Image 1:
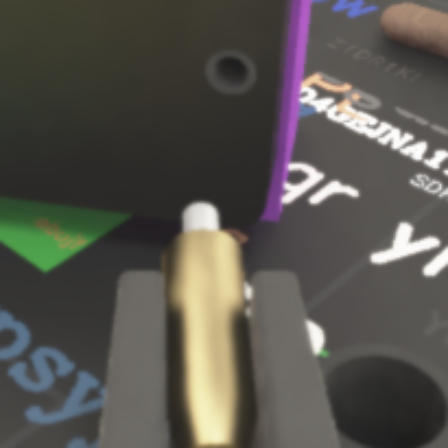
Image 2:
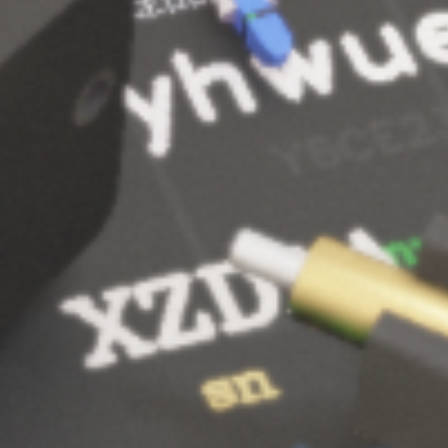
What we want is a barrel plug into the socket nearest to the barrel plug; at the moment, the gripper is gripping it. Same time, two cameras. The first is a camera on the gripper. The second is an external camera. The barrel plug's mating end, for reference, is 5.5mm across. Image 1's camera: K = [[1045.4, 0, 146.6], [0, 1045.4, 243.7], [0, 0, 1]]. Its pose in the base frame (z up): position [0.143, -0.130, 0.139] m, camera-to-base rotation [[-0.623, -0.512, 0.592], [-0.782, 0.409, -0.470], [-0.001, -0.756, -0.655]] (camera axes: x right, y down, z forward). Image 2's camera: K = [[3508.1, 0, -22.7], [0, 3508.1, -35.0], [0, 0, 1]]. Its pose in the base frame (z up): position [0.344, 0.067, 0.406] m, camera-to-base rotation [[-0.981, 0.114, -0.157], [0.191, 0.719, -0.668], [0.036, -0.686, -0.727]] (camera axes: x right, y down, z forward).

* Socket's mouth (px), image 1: (230, 72)
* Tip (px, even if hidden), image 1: (200, 213)
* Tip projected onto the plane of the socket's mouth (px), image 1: (224, 125)
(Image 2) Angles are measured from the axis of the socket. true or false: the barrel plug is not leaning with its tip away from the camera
true
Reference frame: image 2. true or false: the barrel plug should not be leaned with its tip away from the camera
false
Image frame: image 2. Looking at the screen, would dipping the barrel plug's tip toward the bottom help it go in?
No
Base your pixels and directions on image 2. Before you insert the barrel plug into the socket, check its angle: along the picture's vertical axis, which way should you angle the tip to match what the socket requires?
Up
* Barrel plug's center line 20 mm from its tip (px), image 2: (367, 302)
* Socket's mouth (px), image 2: (94, 97)
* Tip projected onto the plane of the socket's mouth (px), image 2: (87, 151)
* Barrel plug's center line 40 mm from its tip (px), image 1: (210, 406)
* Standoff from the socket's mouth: 25 mm
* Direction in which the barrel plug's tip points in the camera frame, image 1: [0.00, -0.65, 0.76]
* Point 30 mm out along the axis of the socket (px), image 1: (200, 176)
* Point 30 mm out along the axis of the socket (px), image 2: (269, 209)
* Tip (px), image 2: (233, 246)
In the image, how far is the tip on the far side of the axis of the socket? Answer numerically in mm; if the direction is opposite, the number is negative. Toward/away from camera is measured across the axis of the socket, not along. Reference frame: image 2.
9
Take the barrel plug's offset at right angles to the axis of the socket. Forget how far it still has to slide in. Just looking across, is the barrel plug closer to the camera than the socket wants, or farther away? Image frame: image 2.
farther away
